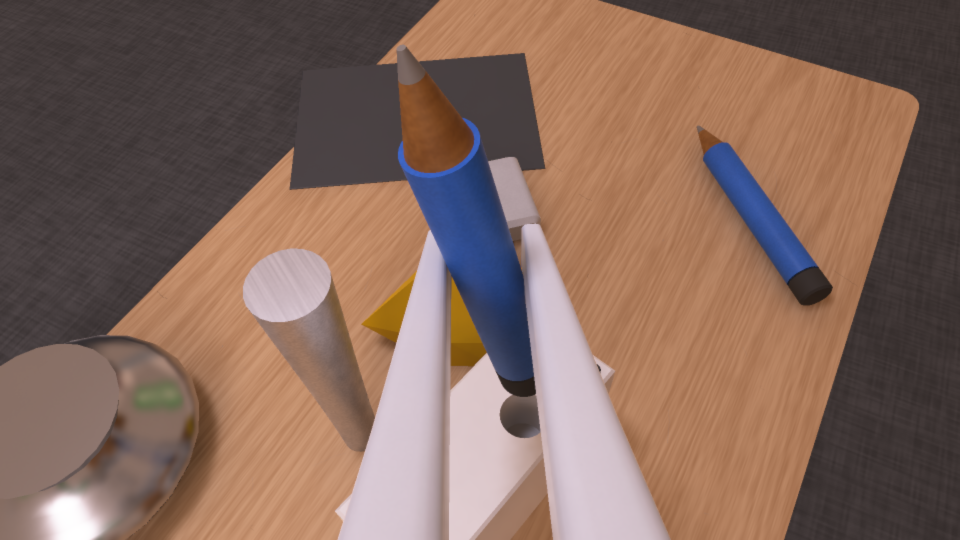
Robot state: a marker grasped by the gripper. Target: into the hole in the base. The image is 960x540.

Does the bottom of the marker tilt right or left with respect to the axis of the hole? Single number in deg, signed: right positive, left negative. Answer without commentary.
11
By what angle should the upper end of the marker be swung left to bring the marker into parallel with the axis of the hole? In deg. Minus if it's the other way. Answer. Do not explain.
-11
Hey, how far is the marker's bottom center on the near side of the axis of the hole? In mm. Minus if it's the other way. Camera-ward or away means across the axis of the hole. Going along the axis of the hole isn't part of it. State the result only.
0
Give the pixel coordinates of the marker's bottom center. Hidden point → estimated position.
[525, 373]
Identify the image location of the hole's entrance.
[523, 414]
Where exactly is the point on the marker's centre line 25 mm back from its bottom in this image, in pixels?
[509, 331]
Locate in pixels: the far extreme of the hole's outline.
[524, 392]
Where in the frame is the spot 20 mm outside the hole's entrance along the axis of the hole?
[525, 389]
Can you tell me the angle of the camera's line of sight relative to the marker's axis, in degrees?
28
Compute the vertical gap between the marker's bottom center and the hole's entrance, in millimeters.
31
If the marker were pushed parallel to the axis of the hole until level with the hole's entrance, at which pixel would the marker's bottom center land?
[523, 415]
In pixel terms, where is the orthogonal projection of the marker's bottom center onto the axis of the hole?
[525, 373]
